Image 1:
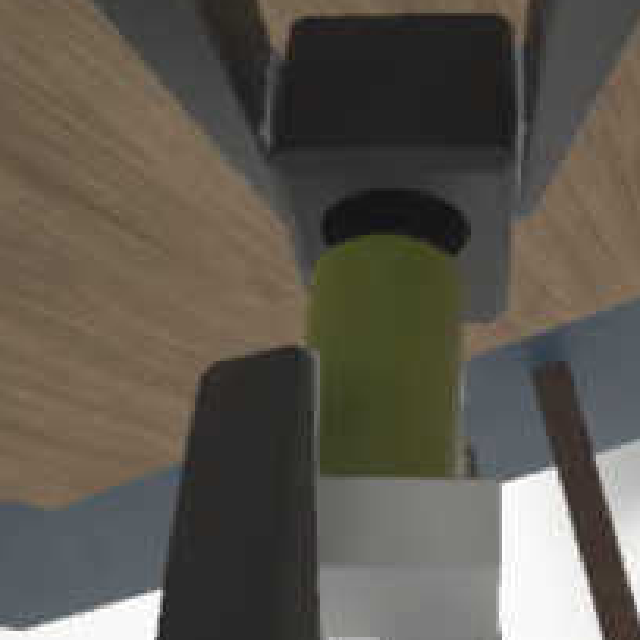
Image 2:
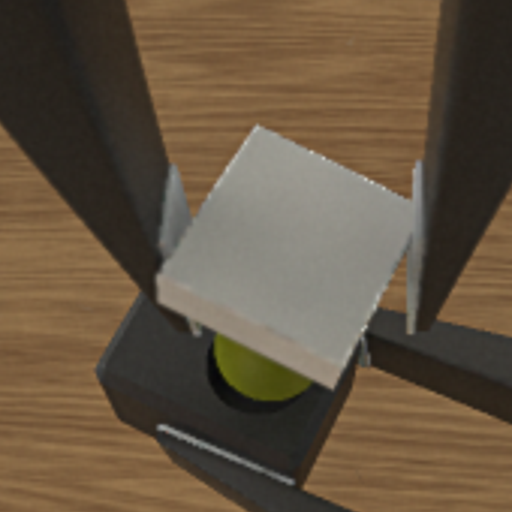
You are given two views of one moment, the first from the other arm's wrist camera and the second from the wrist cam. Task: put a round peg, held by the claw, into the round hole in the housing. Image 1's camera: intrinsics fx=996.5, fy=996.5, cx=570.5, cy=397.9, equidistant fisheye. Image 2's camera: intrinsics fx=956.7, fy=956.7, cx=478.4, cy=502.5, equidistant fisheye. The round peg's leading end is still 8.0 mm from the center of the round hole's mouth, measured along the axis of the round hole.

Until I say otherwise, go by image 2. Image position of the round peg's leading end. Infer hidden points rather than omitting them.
(269, 351)
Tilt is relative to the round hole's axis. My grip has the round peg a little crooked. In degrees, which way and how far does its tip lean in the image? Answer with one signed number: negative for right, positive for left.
5.0°
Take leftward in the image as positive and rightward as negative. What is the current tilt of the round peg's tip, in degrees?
5.0°
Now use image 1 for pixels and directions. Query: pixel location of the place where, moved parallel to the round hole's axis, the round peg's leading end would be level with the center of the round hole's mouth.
(391, 223)
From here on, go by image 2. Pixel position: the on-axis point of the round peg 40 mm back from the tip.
(293, 253)
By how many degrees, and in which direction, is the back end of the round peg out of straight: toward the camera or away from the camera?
1.6°, toward the camera
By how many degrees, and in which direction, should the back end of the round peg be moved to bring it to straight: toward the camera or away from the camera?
1.6°, away from the camera
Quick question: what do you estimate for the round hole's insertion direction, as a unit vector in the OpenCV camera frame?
[-0.20, 0.23, 0.95]
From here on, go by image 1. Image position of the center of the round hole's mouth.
(395, 231)
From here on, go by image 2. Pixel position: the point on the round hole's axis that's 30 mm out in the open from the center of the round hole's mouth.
(256, 296)
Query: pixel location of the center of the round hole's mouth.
(259, 363)
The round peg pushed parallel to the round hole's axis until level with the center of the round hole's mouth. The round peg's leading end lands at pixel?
(269, 366)
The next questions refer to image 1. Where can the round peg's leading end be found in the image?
(389, 274)
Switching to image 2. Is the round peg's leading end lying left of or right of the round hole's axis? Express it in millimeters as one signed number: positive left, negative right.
-2.0
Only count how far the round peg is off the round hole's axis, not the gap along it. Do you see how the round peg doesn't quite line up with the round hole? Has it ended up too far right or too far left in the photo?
It's ended up too far right.
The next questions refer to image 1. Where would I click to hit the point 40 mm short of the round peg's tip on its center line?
(372, 567)
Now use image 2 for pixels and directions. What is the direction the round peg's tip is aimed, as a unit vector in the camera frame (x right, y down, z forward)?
[-0.29, 0.20, 0.94]
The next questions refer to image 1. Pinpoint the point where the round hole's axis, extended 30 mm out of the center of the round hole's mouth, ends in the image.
(388, 437)
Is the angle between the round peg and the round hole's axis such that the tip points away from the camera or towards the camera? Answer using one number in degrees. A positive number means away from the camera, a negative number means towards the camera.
5.0
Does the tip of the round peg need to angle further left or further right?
Further left
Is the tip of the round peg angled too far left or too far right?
Too far right
